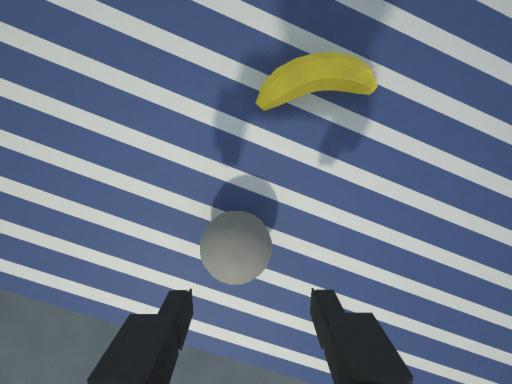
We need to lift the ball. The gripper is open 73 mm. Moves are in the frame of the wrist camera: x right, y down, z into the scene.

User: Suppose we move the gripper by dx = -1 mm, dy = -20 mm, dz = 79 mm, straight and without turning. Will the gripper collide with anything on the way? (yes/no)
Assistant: yes
